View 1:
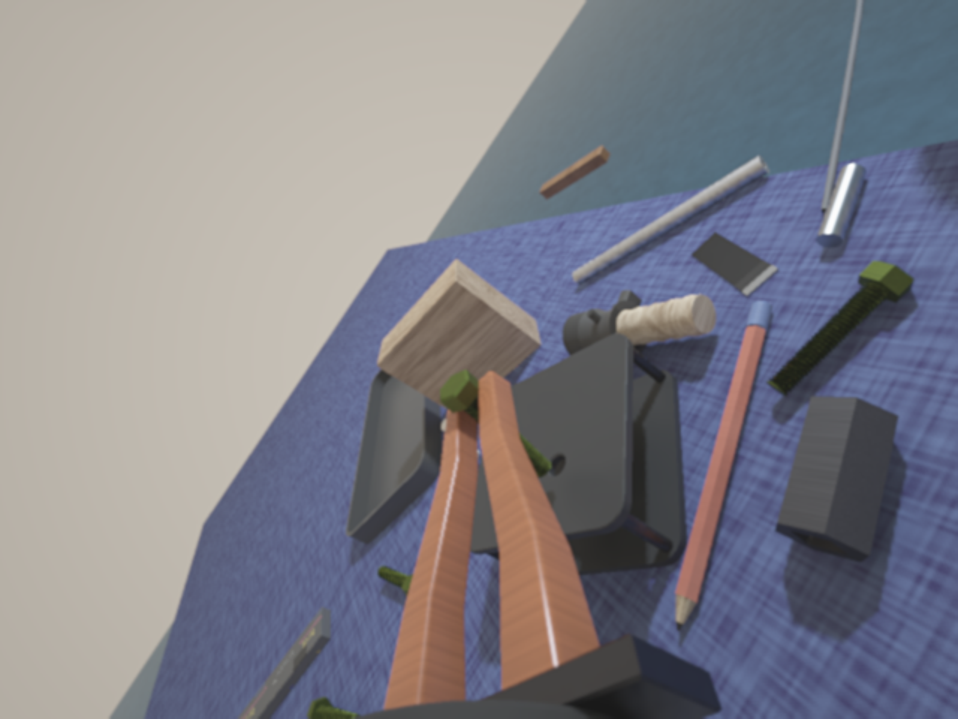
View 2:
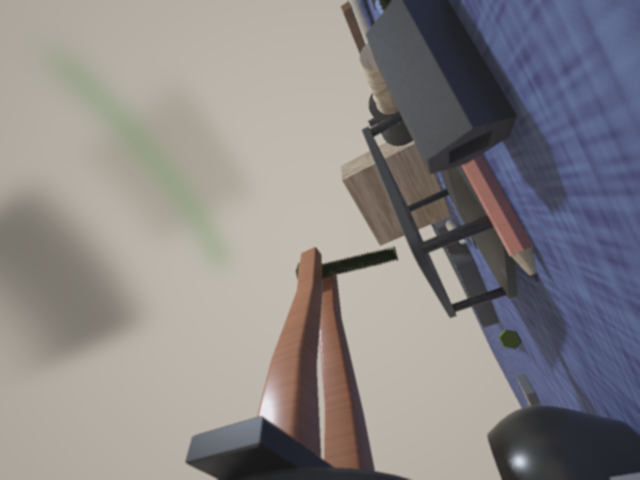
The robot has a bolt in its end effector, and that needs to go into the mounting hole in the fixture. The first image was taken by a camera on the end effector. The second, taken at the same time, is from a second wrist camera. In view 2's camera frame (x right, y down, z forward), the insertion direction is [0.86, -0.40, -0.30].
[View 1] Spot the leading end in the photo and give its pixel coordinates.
(543, 469)
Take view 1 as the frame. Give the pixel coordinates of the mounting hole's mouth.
(556, 464)
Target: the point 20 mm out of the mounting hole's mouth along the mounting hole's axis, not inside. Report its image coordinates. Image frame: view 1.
(519, 441)
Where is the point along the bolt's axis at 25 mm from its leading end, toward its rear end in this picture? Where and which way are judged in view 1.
(500, 429)
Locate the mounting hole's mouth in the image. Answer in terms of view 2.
(410, 237)
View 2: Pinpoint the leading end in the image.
(396, 253)
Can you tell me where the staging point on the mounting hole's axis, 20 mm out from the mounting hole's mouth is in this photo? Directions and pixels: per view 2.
(372, 253)
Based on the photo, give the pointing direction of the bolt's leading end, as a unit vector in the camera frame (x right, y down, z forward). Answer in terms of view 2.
[0.93, -0.25, -0.28]
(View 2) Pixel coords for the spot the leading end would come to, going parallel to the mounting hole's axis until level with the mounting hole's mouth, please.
(413, 246)
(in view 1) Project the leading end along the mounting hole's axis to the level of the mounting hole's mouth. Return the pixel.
(558, 479)
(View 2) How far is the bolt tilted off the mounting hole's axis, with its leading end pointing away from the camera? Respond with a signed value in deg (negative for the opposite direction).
2.3
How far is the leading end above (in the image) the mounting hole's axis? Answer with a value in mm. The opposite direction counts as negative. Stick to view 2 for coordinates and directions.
-4.5
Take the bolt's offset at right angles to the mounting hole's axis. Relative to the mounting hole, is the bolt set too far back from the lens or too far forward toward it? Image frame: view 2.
Too far forward toward the lens, 5.5 mm.
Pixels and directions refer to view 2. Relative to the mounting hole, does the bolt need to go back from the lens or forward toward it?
Back from the lens, 5.5 mm.
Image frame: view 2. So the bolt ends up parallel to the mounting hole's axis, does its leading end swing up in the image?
Yes
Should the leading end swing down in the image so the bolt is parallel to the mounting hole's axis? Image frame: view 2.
No
